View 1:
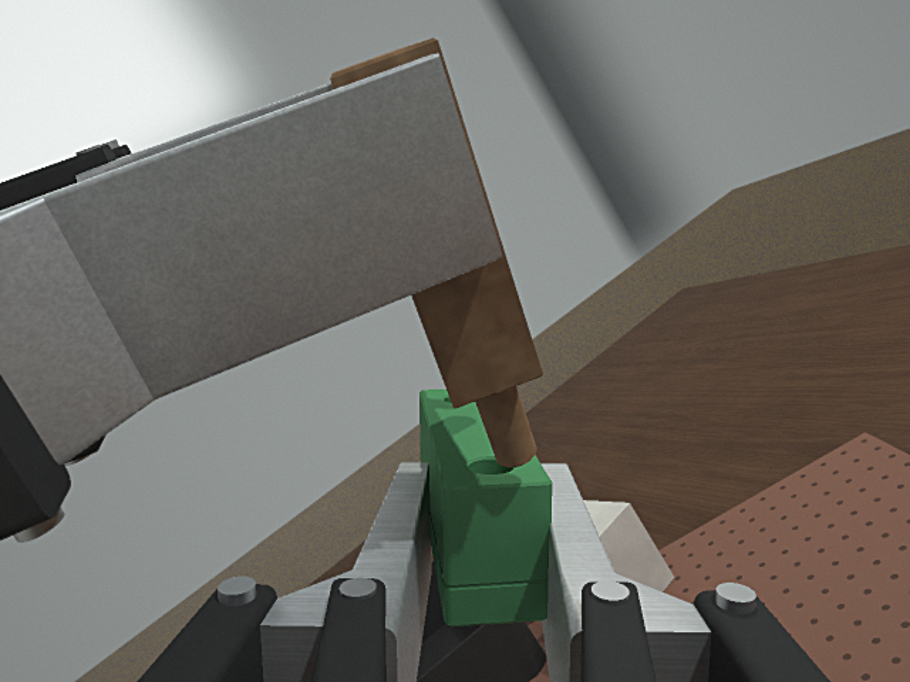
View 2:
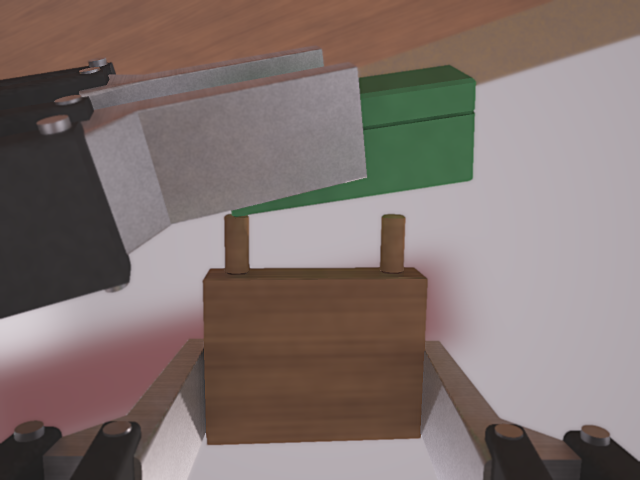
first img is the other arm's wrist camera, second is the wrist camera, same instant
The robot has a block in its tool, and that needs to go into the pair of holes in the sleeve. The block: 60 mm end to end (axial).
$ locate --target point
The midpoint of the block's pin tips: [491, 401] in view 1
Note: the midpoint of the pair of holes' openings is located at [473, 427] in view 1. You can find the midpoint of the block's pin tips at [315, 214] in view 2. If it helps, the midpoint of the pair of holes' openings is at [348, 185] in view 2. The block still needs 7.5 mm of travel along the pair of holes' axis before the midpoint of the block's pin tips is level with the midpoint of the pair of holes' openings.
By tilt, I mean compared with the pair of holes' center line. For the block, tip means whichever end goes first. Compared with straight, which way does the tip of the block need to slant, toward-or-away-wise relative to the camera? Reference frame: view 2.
Toward the camera

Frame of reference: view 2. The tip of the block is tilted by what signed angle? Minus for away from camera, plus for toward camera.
-20°

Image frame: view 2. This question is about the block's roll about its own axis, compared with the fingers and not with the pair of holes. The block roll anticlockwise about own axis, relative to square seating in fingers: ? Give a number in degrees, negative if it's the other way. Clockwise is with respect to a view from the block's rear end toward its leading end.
-4

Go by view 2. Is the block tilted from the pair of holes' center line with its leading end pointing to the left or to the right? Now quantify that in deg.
Right, 7°

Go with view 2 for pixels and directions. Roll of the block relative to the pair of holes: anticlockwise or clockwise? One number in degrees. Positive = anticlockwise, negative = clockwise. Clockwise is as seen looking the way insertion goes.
+1

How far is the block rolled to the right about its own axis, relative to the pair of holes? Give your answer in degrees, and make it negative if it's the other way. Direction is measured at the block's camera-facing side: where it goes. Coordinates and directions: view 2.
-1

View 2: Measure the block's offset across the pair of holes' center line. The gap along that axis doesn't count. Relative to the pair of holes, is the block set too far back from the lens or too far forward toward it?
Too far back from the lens, 1 mm.
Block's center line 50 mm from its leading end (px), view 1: [394, 125]
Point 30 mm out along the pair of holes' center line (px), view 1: [473, 270]
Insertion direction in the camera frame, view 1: [0.01, 0.98, 0.20]
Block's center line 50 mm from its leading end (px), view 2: [314, 396]
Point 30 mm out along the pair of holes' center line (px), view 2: [358, 285]
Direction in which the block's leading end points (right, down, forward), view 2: [0.01, -0.99, -0.16]
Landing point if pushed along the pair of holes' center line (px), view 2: [312, 187]
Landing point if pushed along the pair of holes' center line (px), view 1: [491, 441]
